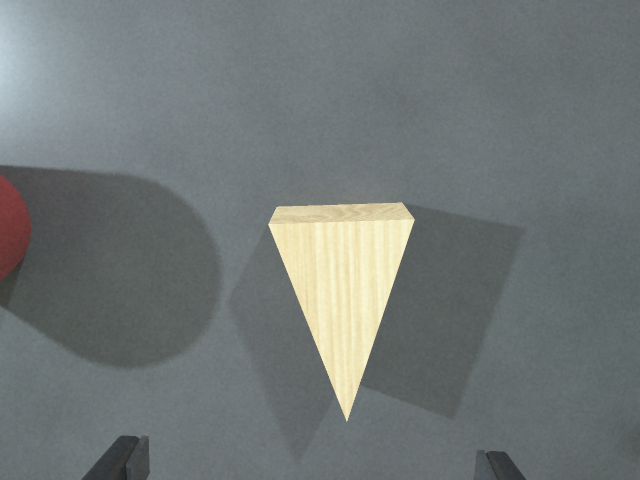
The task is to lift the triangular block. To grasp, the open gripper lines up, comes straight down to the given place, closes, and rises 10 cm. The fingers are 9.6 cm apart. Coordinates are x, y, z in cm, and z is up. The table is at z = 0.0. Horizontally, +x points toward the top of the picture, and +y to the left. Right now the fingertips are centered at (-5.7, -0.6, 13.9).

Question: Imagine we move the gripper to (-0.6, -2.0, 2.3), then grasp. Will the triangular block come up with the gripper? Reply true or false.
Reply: true

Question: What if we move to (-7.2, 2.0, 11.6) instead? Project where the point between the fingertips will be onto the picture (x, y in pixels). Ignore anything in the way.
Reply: (239, 459)
